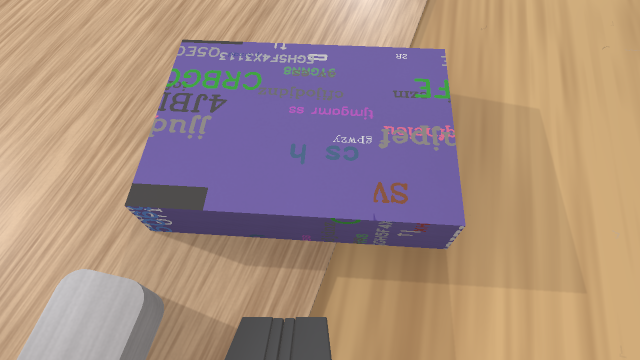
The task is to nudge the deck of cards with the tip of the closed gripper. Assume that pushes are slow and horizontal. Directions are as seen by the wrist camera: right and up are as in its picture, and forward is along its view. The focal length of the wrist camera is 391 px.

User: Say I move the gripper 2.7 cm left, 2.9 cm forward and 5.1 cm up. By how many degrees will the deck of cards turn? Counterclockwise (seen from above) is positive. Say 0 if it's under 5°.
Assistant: -30

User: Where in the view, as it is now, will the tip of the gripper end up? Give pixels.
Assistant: [208, 150]

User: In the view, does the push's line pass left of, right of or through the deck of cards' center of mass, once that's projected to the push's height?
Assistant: Left of it
